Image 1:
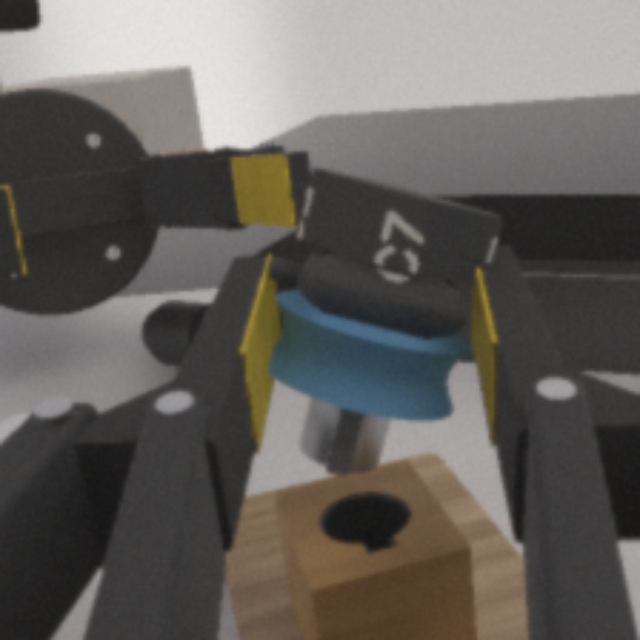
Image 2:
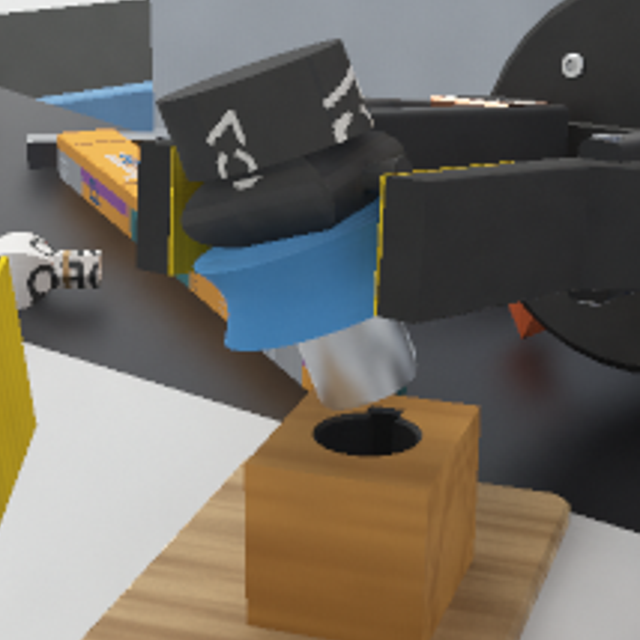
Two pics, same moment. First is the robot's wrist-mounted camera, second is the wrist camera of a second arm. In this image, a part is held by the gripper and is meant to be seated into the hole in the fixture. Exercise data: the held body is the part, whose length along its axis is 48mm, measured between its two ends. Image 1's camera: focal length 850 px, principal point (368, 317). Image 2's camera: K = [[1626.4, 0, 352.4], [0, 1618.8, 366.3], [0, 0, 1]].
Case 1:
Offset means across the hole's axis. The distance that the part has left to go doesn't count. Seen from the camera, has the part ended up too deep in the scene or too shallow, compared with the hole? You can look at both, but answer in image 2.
Too shallow

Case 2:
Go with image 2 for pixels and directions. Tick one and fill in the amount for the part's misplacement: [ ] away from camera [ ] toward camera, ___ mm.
Toward camera, 6.2 mm

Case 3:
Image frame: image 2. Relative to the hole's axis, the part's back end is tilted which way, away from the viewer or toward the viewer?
away

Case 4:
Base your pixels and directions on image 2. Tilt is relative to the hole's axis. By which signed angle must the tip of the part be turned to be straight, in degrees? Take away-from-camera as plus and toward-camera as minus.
+4°

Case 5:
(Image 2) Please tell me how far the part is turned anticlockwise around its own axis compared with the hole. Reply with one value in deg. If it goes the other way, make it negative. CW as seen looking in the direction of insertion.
-19

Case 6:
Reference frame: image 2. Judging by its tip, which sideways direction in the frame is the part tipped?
Right

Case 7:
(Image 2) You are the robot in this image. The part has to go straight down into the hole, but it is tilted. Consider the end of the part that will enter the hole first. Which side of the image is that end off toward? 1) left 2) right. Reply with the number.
2
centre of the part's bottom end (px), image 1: (338, 455)
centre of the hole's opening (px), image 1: (364, 516)
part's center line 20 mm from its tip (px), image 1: (366, 349)
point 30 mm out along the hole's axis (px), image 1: (346, 361)
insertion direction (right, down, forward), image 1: [0.10, 0.93, 0.34]
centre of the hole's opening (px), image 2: (367, 433)
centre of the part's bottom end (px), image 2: (370, 388)
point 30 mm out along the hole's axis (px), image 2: (370, 240)
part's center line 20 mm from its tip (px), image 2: (319, 260)
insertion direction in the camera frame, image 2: [-0.01, 0.93, 0.37]
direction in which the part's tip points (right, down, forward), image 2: [0.36, 0.89, 0.27]
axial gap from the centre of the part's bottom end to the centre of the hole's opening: 9.9 mm
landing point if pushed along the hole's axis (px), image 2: (369, 451)
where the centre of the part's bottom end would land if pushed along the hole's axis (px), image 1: (344, 503)

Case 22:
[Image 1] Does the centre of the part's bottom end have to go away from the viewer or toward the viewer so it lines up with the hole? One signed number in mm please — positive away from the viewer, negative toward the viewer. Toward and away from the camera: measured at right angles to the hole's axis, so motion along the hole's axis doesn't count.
-5.3

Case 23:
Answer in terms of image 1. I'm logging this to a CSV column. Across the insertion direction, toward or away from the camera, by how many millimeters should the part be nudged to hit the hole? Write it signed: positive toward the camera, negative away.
5.3

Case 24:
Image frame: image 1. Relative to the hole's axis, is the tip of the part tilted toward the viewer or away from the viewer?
toward

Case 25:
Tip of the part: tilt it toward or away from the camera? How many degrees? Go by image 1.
Away, 7°
